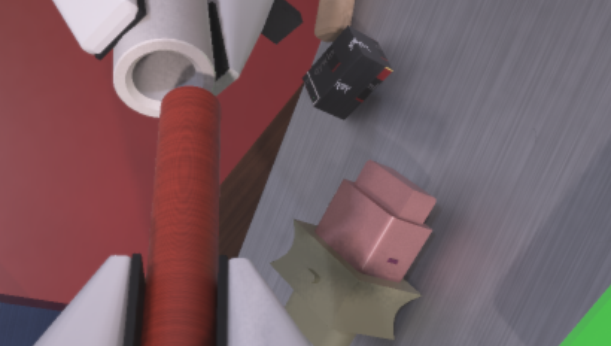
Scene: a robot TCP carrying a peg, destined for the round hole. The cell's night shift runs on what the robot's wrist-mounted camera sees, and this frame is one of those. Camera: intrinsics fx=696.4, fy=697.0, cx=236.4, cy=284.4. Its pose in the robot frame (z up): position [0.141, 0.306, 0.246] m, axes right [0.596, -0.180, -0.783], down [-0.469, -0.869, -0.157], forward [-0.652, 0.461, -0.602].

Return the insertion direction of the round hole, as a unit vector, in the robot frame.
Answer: [0.00, 0.99, -0.11]
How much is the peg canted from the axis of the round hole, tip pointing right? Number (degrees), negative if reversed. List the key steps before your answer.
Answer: Tip at [190, 109]
50 mm back along its center line: [181, 294]
If it were straight, that would be at [205, 293]
The difference has a component of 24.5 px left
At about 5.18 px/mm, that's 24.5 / 5.18 = 4.7 mm
Its rear end leans asin(4.7 / 50) = 5° that way, so its tip points right
Answer: 5
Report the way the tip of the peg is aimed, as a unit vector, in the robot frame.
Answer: [0.05, 0.98, -0.19]
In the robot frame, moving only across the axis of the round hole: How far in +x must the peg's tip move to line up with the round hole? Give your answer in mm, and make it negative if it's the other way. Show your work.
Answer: Move right ≈ -5.7 mm, along [0.58, -0.09, -0.81]
Move away from the camera ≈ 0.1 mm, along [-0.81, -0.06, -0.58]
x: -5.7 × 0.58 + 0.1 × -0.81 = -3.4 mm
Answer: -3.4
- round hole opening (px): [164, 81]
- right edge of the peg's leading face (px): [221, 109]
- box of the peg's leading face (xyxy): [160, 85, 220, 130]
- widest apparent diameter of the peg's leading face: 61 px
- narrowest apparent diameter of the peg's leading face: 45 px
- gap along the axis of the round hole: 9.7 mm
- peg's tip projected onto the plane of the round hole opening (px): [188, 80]
